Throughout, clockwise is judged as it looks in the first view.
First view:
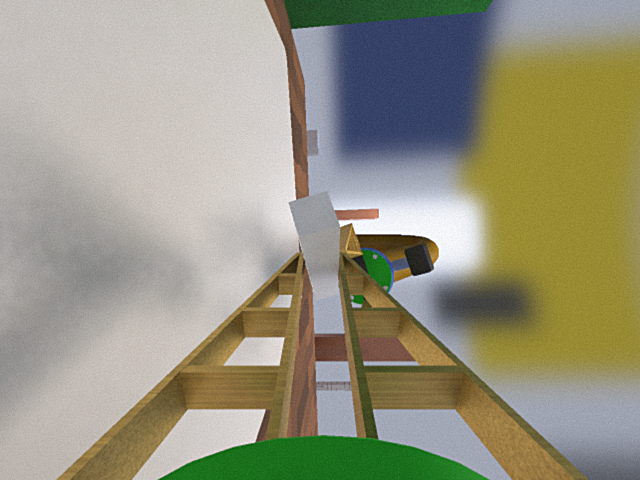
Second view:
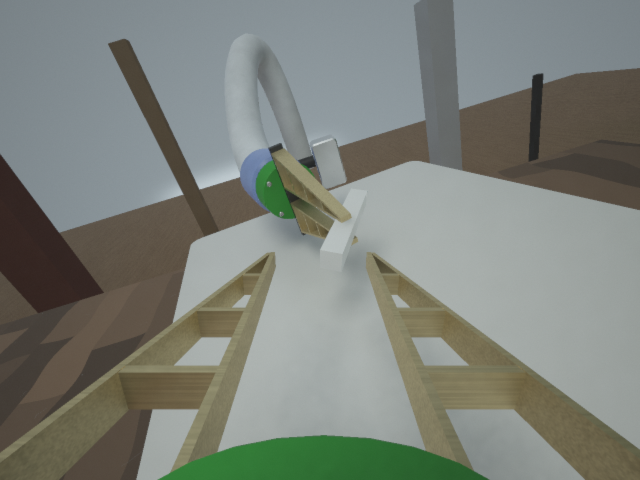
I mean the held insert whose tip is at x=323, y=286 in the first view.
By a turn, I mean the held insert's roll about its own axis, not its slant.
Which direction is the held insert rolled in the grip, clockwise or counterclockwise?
Counterclockwise
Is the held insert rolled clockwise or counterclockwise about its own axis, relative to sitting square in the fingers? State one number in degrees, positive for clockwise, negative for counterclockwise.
-17.2
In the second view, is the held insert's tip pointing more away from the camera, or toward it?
Toward
